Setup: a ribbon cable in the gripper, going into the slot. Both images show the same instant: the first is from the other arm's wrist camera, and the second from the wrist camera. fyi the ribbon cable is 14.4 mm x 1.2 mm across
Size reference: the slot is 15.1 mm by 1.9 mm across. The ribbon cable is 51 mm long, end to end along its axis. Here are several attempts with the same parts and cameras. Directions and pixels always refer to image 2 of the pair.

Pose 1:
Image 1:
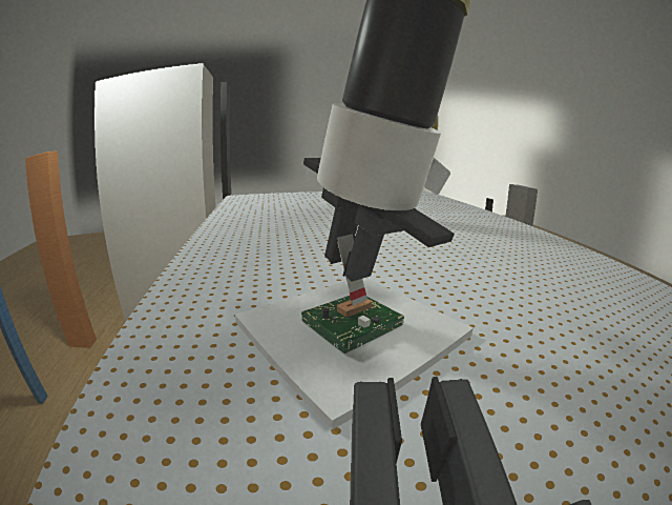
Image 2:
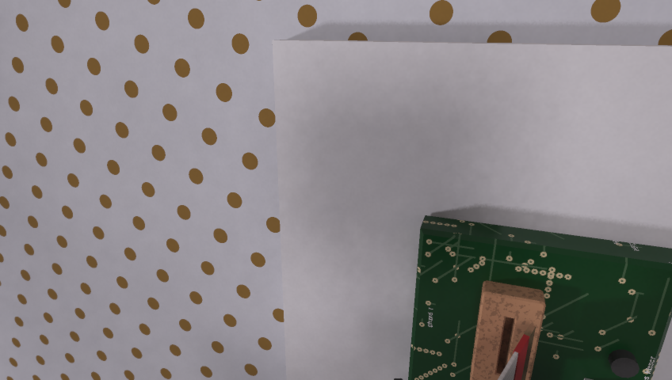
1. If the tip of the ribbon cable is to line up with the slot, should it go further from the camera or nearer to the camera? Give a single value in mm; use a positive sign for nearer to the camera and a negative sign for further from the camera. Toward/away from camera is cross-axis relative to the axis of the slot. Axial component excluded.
-0.4
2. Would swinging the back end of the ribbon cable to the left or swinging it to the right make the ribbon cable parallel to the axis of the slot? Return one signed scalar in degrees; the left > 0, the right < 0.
-20
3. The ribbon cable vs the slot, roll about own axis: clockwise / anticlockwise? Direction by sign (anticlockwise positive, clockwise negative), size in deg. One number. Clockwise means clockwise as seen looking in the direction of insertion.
0
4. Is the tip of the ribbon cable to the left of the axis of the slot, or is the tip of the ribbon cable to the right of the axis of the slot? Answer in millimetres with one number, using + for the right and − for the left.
+4.4
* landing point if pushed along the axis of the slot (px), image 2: [527, 347]
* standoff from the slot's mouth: 1.7 mm

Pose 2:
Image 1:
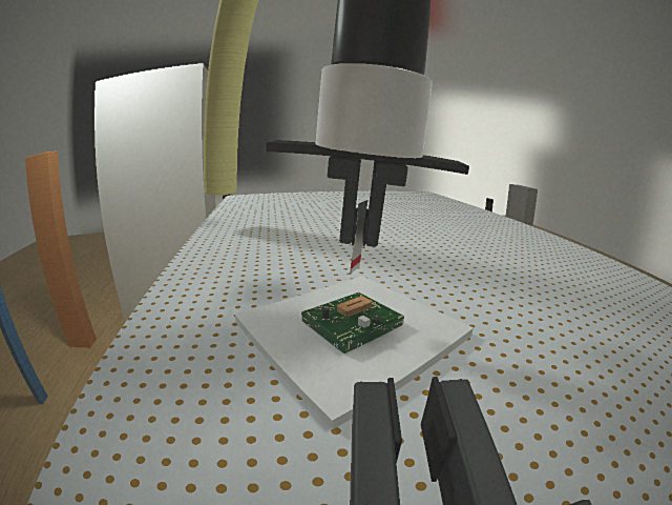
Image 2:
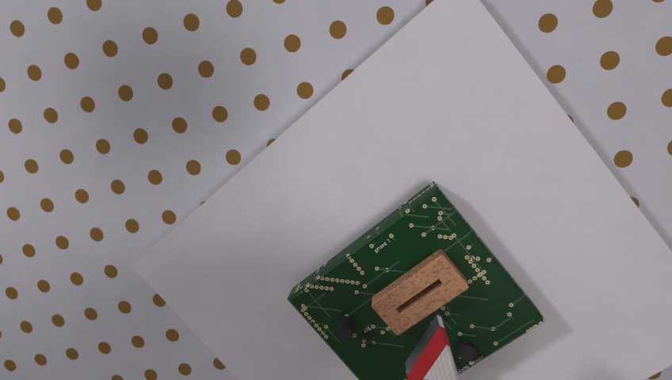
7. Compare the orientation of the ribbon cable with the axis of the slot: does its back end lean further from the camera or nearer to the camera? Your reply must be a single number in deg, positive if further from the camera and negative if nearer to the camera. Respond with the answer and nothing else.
+6
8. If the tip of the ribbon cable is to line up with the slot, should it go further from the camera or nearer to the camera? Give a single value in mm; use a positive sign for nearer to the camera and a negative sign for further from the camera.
-2.6
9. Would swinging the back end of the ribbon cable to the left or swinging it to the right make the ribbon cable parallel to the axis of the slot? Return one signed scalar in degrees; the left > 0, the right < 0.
+4
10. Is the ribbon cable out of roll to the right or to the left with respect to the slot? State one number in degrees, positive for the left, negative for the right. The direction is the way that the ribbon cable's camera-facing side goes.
+24
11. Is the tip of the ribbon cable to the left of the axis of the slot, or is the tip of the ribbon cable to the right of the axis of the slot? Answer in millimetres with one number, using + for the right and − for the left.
-0.5
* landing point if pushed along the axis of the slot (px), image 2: [416, 288]
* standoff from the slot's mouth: 26.1 mm

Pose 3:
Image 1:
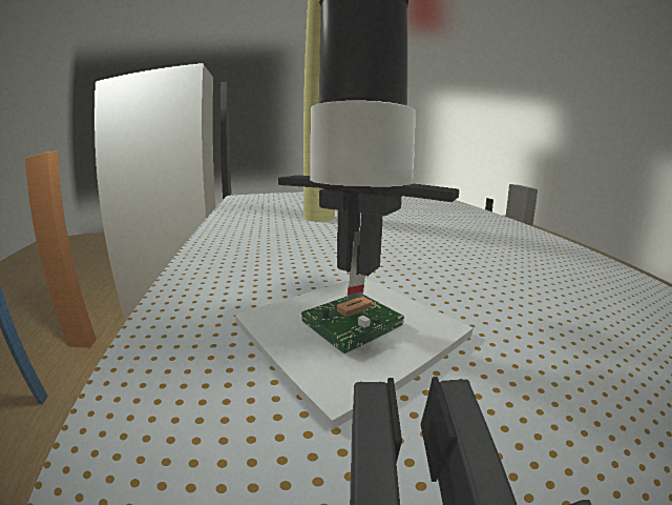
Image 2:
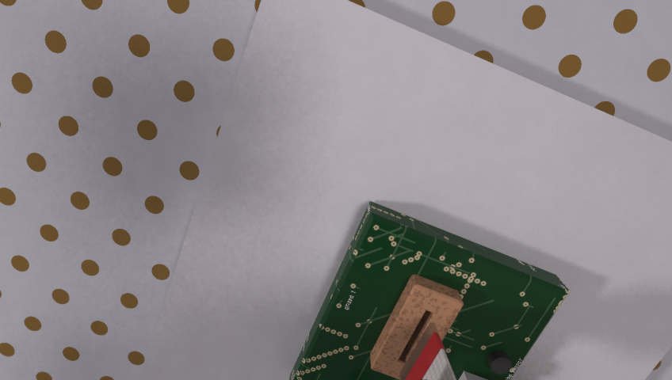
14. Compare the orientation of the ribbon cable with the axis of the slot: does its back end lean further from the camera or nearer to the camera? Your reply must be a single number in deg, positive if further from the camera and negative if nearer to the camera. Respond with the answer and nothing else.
-5
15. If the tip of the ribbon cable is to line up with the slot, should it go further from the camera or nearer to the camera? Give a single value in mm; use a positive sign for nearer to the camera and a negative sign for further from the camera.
-0.2
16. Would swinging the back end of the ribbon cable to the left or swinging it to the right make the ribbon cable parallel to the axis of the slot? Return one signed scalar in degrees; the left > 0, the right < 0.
+3
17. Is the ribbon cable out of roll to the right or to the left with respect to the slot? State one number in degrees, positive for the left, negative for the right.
-4
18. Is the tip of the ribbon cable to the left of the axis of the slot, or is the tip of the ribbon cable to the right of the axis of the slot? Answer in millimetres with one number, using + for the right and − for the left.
-0.3
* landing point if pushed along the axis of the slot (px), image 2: [414, 337]
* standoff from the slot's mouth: 4.1 mm

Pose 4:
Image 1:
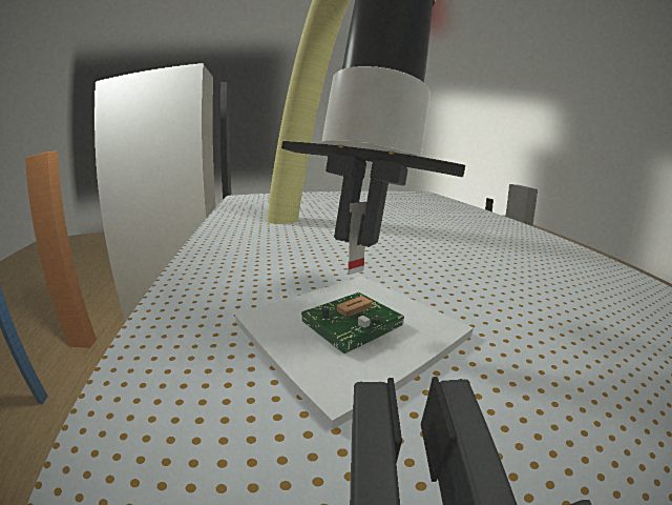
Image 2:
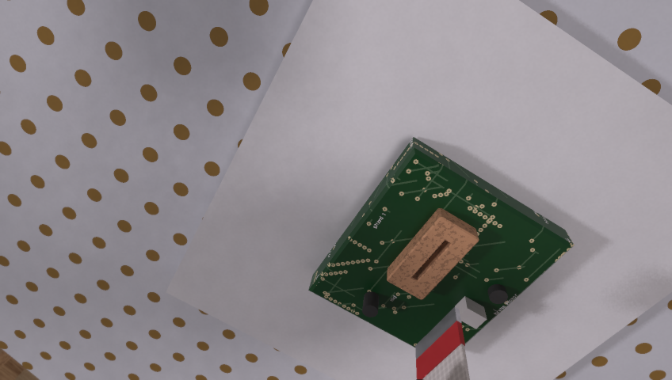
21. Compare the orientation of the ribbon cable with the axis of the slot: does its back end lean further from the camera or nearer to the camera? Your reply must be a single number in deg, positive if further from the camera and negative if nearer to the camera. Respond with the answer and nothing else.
0
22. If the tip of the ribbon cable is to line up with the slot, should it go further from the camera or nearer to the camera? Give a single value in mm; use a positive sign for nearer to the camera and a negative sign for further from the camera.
-0.3
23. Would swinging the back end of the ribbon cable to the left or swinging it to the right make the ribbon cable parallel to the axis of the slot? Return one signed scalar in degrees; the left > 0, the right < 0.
0
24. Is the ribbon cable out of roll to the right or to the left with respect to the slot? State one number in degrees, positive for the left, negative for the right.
0
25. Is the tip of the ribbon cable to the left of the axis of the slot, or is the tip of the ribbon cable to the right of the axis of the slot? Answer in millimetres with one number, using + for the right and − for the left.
-0.1
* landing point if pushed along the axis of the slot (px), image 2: [430, 260]
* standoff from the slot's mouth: 24.8 mm
